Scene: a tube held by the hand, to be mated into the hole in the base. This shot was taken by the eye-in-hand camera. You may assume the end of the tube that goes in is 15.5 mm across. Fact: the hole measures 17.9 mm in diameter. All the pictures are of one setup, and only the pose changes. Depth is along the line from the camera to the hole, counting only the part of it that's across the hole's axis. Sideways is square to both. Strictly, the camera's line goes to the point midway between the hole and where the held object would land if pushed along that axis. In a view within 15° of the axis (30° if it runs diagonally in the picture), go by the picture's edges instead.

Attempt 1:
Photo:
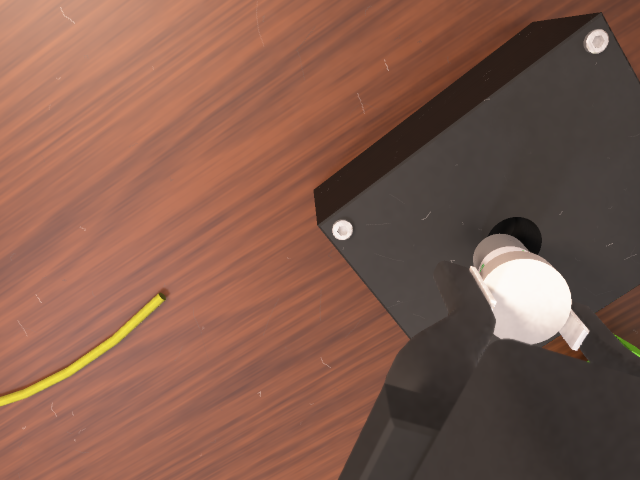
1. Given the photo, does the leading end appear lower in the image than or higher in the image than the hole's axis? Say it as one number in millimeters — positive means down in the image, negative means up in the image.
1.5
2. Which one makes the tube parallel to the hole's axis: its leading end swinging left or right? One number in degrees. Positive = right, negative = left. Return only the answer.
-14
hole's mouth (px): (513, 244)
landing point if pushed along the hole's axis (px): (489, 248)
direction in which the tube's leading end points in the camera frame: [0.22, -0.16, 0.96]

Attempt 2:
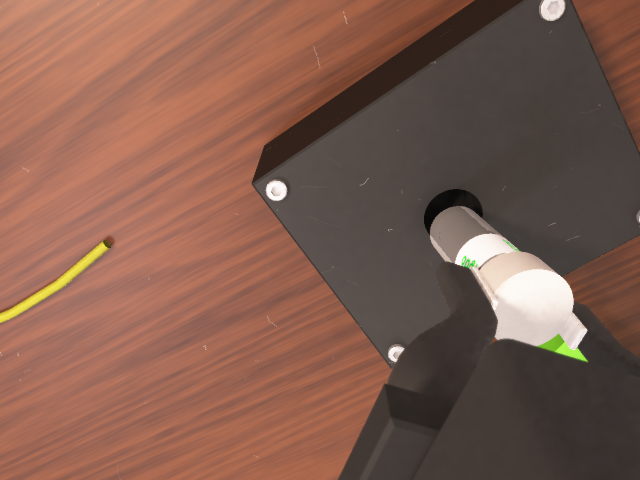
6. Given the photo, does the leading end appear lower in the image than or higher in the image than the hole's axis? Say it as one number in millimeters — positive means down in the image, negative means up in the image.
1.9
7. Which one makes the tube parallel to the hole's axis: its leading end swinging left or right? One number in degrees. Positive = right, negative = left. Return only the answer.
4
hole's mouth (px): (453, 217)
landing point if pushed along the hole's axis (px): (450, 222)
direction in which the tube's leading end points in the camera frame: [-0.07, -0.36, 0.93]

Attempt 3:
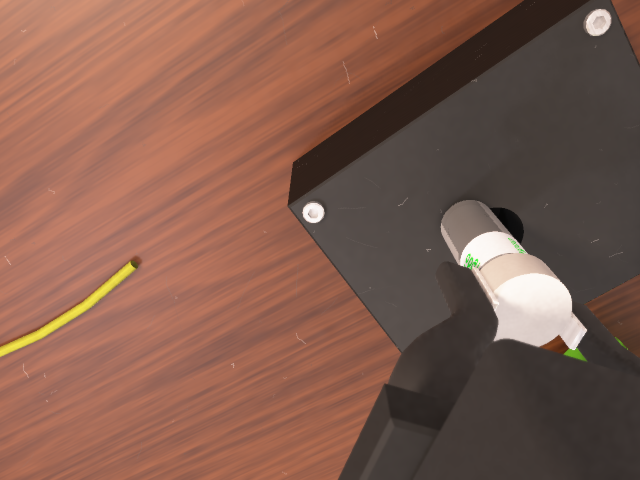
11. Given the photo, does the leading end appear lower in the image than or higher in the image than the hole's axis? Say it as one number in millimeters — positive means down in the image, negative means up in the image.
-3.9
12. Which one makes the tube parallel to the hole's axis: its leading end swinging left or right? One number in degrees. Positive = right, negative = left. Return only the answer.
0
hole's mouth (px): (493, 235)
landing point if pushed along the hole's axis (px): (466, 223)
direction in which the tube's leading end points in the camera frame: [0.00, -0.41, 0.91]

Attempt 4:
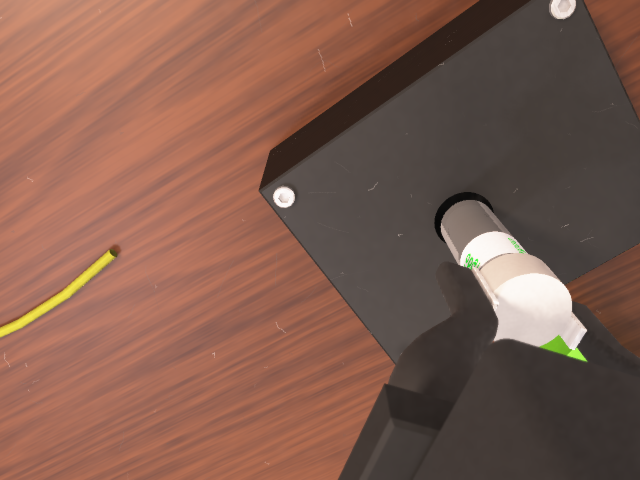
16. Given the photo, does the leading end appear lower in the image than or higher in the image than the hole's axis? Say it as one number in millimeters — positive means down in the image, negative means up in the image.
0.0
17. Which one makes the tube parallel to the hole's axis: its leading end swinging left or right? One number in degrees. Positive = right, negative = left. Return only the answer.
0
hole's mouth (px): (464, 220)
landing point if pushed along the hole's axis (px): (464, 220)
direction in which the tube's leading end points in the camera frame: [0.00, -0.41, 0.91]

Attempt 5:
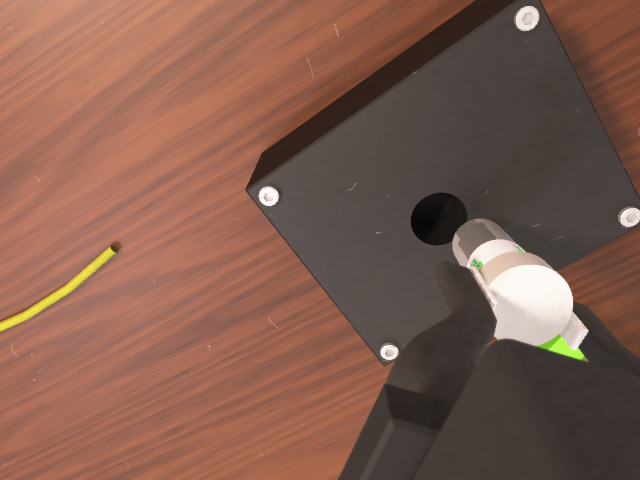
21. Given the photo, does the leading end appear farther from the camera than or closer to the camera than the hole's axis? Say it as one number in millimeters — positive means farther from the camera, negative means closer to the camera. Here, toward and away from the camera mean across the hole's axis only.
7.6
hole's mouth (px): (439, 219)
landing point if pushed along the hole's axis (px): (468, 228)
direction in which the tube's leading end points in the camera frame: [0.08, -0.27, 0.96]

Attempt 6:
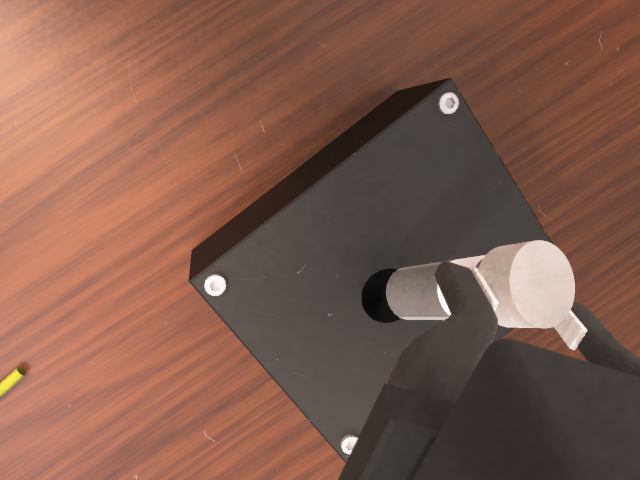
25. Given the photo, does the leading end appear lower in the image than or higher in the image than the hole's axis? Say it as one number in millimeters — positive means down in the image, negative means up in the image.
-4.1
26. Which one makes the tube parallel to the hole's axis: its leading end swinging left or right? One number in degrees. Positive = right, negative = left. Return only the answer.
14
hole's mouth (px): (388, 295)
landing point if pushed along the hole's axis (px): (393, 283)
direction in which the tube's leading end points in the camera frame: [-0.41, 0.11, 0.90]

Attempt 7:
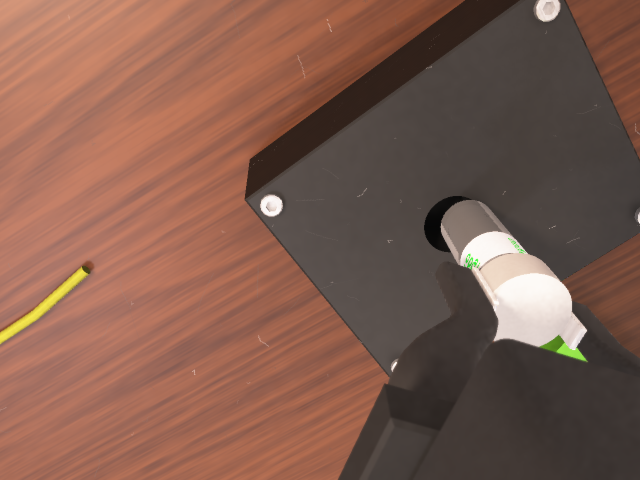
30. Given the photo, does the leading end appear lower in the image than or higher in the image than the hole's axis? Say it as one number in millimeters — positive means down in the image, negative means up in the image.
-0.6
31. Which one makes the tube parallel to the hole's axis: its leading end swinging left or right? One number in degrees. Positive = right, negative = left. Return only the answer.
-4
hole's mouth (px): (453, 224)
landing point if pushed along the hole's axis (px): (465, 222)
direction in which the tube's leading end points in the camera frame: [0.00, -0.41, 0.91]

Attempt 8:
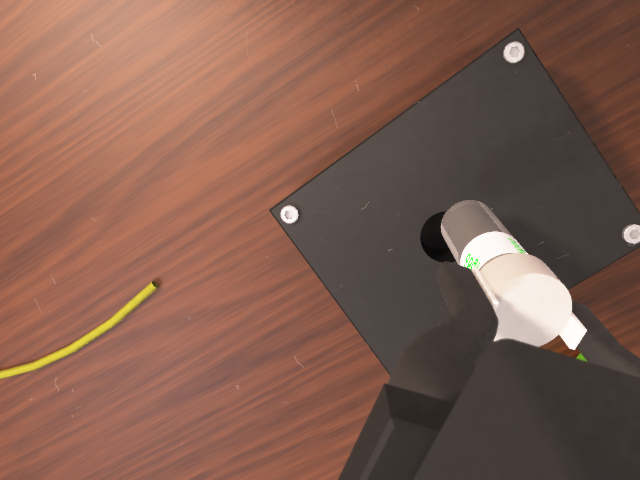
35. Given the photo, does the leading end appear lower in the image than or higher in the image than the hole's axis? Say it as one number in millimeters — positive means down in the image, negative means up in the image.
-8.4
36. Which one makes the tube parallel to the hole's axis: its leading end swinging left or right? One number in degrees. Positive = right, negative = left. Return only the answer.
7
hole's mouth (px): (446, 237)
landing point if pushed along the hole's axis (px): (456, 212)
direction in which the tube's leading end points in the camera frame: [0.00, -0.41, 0.91]
